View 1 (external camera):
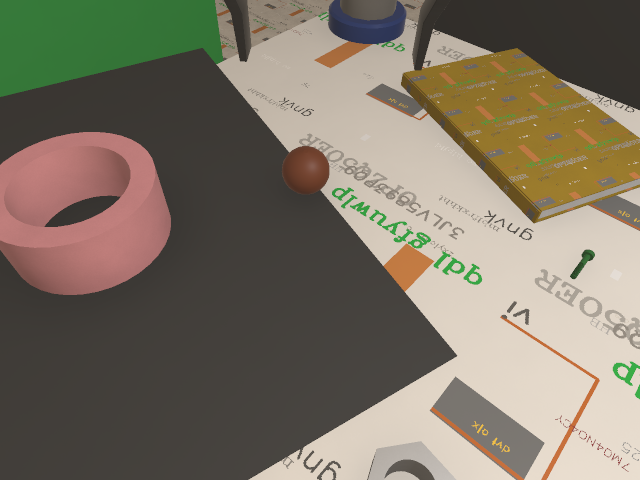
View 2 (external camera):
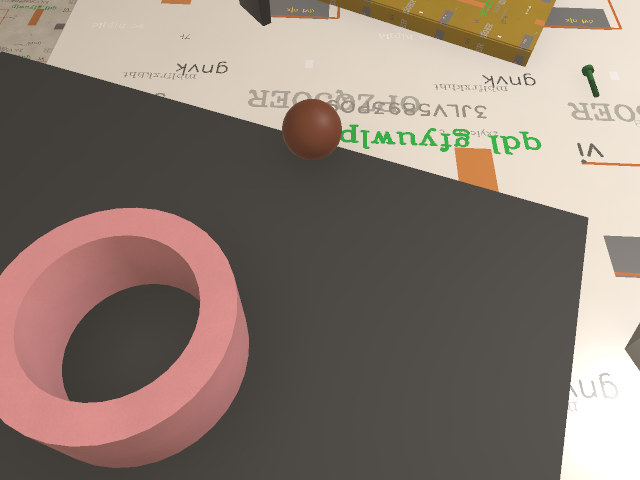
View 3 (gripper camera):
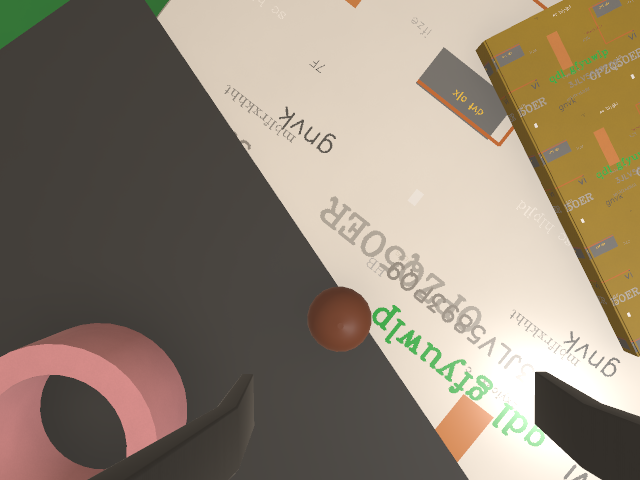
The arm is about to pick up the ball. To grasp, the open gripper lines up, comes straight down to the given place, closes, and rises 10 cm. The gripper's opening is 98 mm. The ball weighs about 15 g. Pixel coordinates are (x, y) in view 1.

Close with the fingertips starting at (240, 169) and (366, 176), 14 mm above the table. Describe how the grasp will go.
It's held firmly, and lifts cleanly.
